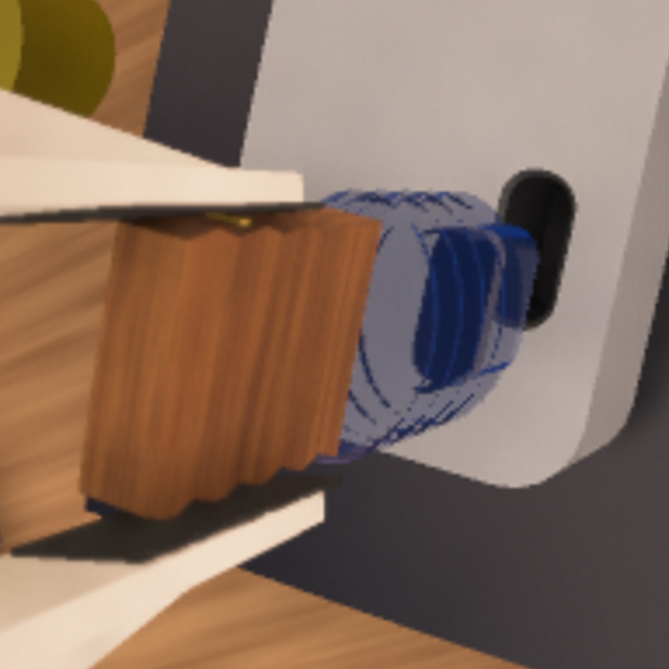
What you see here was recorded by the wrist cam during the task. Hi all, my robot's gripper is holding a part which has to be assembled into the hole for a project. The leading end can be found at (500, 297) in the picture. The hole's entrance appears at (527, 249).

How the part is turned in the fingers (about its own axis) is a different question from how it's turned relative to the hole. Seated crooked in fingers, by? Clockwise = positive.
+16°

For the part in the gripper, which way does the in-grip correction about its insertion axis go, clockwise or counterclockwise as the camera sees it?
counterclockwise

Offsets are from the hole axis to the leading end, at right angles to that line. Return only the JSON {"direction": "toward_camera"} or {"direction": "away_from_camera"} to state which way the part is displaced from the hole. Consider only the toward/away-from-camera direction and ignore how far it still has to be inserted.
{"direction": "away_from_camera"}

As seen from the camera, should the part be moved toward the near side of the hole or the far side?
near

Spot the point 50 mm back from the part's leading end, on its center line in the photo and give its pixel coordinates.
(336, 329)

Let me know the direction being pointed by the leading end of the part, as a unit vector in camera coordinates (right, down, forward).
[0.25, -0.09, 0.96]

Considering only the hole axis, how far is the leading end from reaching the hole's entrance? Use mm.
10.2 mm

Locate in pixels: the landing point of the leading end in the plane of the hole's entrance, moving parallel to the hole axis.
(525, 293)

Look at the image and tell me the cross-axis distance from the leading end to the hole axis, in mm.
6.2 mm
